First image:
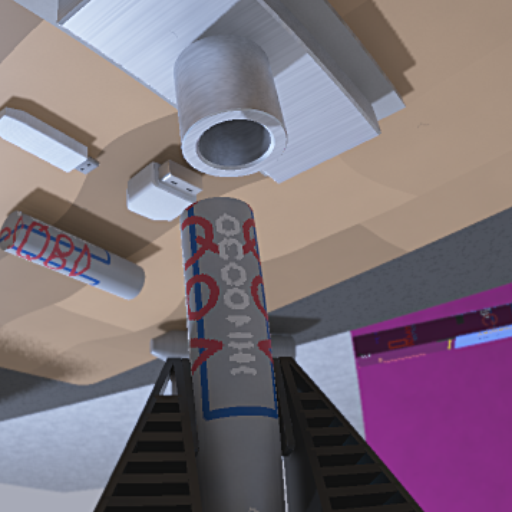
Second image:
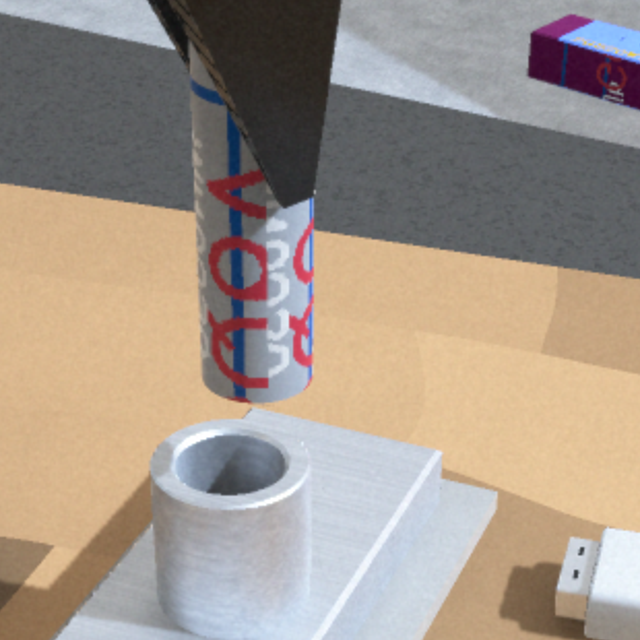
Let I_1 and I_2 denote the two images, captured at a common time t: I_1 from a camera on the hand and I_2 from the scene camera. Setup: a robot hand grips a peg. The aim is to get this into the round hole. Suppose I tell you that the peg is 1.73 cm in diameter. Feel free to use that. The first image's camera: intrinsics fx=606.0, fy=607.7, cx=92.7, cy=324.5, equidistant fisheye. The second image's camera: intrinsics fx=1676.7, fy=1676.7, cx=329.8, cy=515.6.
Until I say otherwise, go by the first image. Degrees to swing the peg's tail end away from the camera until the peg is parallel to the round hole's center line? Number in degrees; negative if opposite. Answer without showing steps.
0
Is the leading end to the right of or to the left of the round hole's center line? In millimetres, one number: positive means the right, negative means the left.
-6.9
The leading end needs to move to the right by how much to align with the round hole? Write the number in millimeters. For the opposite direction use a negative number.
+6.9
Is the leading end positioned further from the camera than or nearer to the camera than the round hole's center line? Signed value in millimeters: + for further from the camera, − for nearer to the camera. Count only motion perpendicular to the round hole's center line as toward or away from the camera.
+1.1
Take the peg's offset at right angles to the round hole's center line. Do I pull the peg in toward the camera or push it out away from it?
Pull it in toward the camera, 1.1 mm.
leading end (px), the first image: (216, 218)
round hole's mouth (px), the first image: (235, 146)
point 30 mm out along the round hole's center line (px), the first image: (251, 251)
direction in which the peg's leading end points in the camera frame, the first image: [0.00, -0.92, 0.39]
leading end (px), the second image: (257, 374)
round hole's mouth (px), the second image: (230, 460)
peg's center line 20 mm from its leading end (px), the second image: (255, 257)
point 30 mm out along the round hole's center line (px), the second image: (225, 298)
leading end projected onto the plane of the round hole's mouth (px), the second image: (258, 478)
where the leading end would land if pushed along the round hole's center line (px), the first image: (208, 152)
